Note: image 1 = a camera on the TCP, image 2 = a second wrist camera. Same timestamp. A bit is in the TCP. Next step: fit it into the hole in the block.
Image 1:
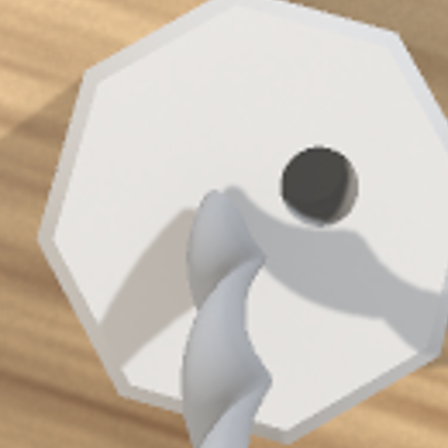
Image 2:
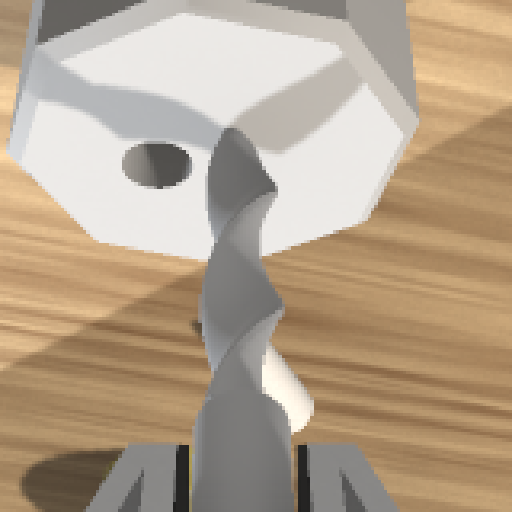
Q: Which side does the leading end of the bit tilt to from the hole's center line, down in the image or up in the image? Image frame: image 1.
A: Up
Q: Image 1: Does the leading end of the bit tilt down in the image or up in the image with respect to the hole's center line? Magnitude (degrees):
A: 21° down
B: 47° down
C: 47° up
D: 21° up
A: D
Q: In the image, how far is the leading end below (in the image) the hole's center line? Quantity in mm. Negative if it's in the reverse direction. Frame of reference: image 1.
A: 3.1
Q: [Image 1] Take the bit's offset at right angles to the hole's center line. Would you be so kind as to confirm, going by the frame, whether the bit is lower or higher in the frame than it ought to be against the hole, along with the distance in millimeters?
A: Lower, 3.1 mm
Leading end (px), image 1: [226, 221]
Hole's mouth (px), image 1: [319, 186]
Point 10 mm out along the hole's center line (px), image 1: [327, 200]
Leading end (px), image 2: [242, 156]
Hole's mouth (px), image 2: [157, 165]
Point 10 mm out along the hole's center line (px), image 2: [151, 248]
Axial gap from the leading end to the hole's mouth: 1.3 mm
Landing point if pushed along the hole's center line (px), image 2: [242, 146]
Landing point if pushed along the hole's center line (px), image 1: [226, 219]
